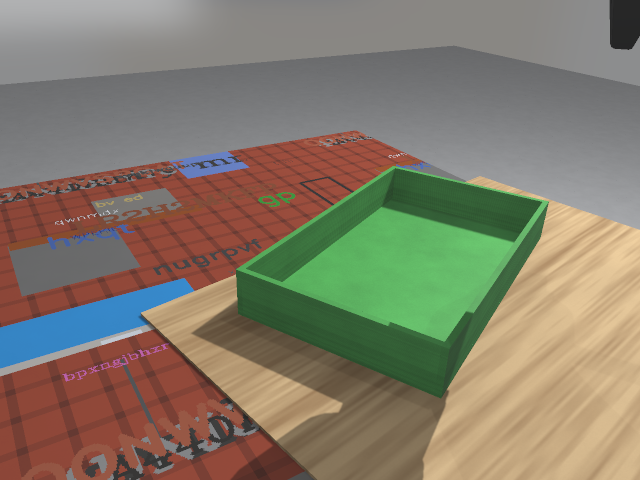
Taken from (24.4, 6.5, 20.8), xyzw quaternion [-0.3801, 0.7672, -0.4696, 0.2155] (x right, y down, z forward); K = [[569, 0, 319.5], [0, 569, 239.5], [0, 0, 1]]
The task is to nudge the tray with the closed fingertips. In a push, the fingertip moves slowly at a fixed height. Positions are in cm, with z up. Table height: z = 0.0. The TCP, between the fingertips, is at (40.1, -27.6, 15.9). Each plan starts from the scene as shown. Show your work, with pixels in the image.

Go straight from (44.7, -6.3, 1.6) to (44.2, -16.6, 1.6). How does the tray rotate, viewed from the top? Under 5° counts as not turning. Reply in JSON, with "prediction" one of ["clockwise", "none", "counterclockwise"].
Center of mass: (409, 260)
Path: (263, 350) to (406, 292)
Looking along the push, its line passes 3.6 cm right of the center of mass.
Pushing on the right turns it counterclockwise.
Answer: {"prediction": "counterclockwise"}

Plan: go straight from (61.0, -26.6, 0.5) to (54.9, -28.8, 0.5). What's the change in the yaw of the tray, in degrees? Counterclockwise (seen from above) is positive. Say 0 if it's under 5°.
Center of mass: (409, 260)
Path: (349, 187) to (414, 203)
Looking along the push, its line passes 10.1 cm left of the center of mass.
Pushing on the left turns it clockwise.
Answer: -13

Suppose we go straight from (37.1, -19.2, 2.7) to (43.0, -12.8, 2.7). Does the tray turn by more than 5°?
Center of mass: (409, 260)
Path: (533, 316) to (377, 307)
Looking along the push, its line passes 8.7 cm left of the center of mass.
Pushing on the left turns it clockwise.
Answer: Yes.

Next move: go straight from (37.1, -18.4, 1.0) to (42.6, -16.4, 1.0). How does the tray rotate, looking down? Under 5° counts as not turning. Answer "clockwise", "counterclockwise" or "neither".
Center of mass: (409, 260)
Path: (519, 346) to (422, 312)
Looking along the push, its line passes 5.7 cm left of the center of mass.
Pushing on the left turns it clockwise.
Answer: clockwise

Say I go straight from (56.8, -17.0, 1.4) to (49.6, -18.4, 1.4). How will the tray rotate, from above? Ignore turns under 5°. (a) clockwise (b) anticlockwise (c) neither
Center of mass: (409, 260)
Path: (292, 220) to (368, 251)
Looking along the push, its line passes 1.8 cm right of the center of mass.
Pushing on the right turns it counterclockwise.
Answer: b
